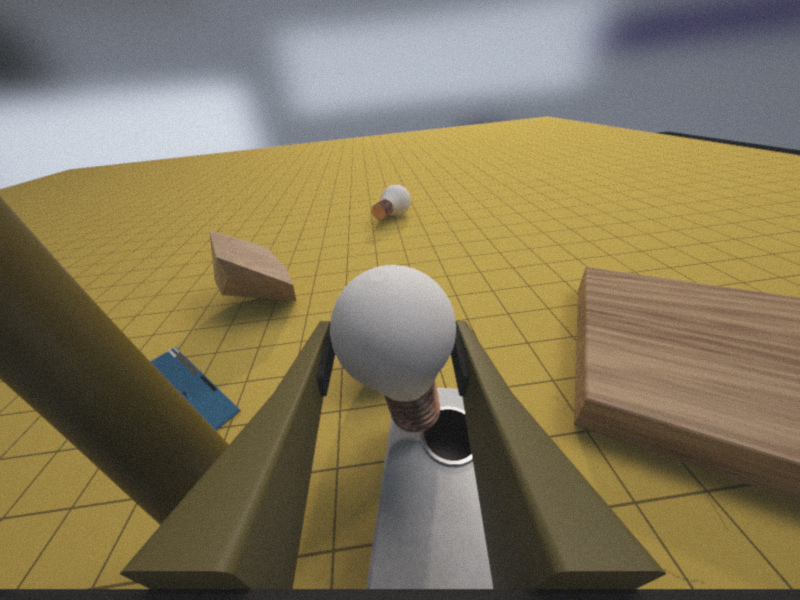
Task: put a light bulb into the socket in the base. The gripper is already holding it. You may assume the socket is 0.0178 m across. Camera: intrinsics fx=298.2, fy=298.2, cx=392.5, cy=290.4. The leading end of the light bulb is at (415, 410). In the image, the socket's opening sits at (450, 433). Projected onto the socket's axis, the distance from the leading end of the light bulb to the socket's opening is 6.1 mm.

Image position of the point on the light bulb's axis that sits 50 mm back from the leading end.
(381, 286)
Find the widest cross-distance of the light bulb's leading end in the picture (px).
46 px
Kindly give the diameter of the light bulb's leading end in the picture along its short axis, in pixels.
41 px
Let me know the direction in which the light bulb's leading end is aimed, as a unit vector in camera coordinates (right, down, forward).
[0.21, 0.81, 0.54]
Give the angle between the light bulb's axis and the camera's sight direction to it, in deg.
35°
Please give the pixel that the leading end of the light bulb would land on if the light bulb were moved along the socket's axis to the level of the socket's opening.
(416, 420)
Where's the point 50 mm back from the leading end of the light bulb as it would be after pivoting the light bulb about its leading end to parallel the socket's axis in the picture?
(407, 286)
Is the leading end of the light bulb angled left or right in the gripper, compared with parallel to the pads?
right
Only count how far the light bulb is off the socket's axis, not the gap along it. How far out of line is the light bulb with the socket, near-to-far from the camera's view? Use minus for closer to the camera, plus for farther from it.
+4 mm
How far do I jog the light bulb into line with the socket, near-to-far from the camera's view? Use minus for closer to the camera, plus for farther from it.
-4 mm
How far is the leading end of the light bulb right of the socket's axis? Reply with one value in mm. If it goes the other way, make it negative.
-11
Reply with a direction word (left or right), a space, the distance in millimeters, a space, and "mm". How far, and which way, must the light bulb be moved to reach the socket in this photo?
right 11 mm
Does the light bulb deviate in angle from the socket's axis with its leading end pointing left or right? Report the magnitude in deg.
right, 7°
